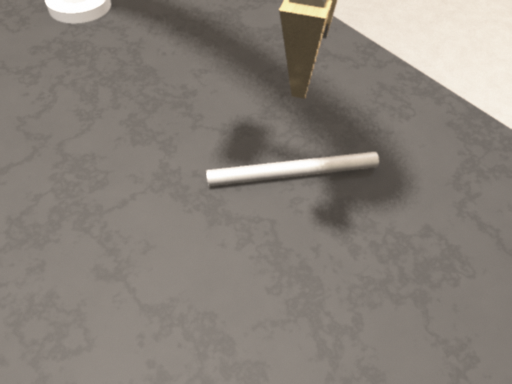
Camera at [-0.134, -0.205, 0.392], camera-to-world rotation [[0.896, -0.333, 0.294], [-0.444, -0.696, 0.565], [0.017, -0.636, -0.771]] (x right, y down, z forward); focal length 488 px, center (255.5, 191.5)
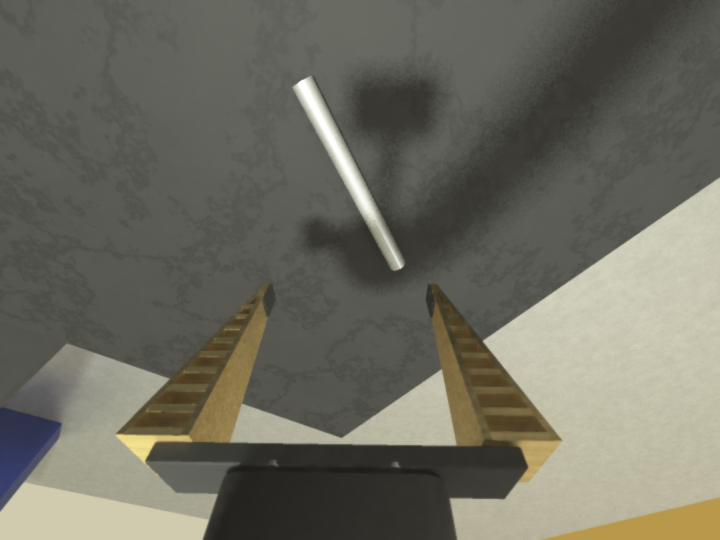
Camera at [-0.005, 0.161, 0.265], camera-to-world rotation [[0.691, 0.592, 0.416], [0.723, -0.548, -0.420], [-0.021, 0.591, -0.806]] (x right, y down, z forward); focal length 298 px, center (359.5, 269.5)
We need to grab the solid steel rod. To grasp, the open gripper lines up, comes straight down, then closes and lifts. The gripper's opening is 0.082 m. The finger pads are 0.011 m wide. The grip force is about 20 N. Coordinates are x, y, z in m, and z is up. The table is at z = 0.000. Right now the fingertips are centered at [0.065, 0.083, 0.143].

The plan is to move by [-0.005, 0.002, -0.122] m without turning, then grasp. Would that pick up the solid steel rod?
No.

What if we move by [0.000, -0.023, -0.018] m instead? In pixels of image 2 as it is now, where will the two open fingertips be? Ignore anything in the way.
[259, 291] and [391, 291]

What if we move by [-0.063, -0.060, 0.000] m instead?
[112, 283] and [263, 283]
